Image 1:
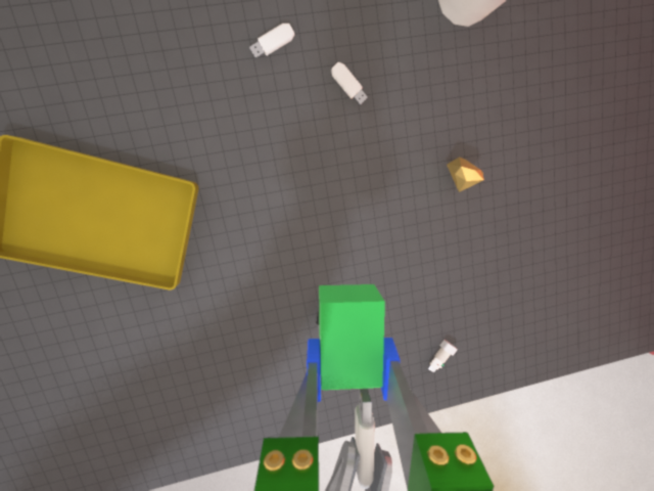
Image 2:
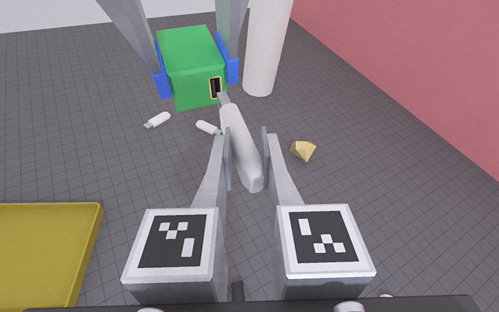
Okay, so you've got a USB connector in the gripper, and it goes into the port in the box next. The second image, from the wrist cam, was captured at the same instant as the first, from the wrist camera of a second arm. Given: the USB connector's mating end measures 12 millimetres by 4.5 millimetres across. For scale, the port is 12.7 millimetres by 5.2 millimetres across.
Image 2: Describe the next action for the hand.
It's lined up and straight, so slide it straight in.
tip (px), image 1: x=365, y=394
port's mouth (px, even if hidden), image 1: x=364, y=374
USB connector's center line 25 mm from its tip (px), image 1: x=364, y=436
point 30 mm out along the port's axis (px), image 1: x=364, y=426
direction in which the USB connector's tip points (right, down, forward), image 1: [0.00, -0.98, -0.19]
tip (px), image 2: x=221, y=101
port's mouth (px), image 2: x=215, y=88
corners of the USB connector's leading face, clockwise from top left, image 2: x=216, y=92, x=225, y=90, x=226, y=109, x=218, y=110
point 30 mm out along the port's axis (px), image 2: x=232, y=128
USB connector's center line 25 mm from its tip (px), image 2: x=236, y=137
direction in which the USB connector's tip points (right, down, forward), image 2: [-0.33, -0.77, 0.55]
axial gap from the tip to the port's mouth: 11.0 mm
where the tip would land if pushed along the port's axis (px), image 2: x=216, y=87
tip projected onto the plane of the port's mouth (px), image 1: x=365, y=374
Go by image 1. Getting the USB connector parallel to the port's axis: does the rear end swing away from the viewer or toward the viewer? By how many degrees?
0°
